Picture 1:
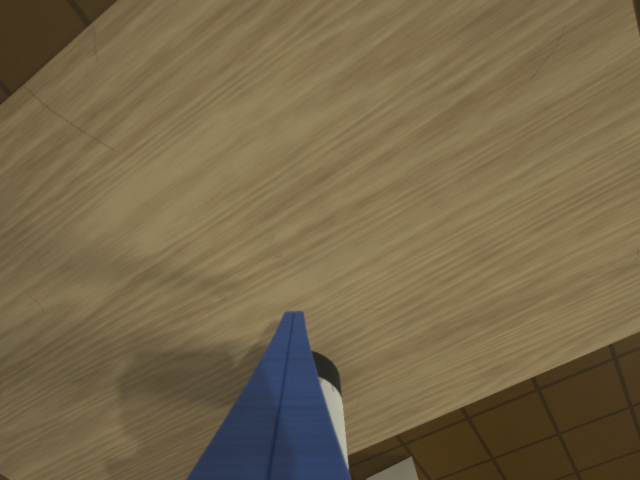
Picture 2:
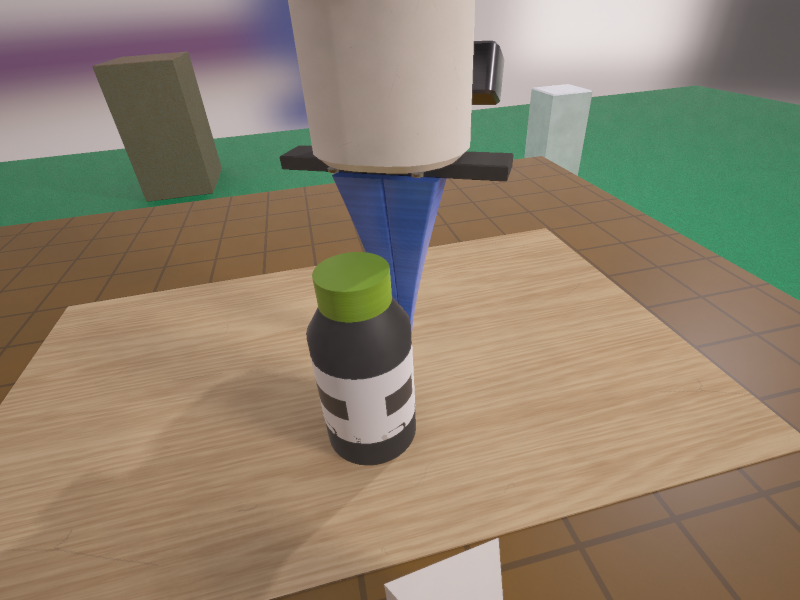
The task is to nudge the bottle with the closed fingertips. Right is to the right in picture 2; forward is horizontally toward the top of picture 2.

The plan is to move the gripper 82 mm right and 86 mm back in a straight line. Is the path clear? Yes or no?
Yes
